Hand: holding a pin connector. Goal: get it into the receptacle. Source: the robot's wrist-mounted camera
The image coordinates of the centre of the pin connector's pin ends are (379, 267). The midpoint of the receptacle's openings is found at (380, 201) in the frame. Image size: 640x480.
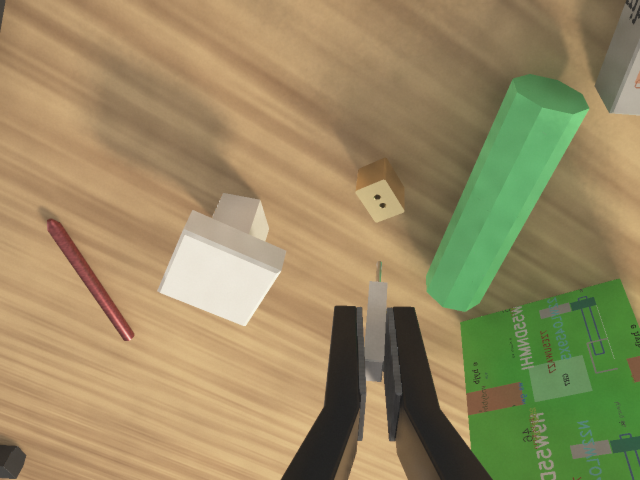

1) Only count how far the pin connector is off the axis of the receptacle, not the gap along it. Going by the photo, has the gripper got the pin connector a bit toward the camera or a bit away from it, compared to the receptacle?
A bit away from the camera, 1.6 mm.
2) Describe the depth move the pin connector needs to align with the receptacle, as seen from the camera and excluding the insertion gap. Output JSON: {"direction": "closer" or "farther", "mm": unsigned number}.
{"direction": "closer", "mm": 1.6}
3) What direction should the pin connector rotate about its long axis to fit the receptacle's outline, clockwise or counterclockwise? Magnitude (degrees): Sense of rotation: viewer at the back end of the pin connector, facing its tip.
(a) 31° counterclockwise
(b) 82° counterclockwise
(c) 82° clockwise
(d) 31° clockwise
a
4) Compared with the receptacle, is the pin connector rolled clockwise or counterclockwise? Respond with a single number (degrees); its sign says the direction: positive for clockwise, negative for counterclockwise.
31
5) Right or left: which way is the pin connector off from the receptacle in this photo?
It's off to the right.
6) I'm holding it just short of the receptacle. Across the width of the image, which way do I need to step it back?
To the left.
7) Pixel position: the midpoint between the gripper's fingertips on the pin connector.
(372, 331)
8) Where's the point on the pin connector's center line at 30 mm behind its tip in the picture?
(373, 359)
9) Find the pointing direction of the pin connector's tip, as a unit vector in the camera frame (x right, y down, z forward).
[0.12, -0.66, 0.74]
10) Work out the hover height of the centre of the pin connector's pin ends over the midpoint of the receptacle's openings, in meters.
0.0267 m
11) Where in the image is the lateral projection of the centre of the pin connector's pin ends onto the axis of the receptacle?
(375, 262)
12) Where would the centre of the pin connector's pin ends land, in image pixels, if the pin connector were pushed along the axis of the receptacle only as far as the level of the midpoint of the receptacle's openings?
(382, 206)
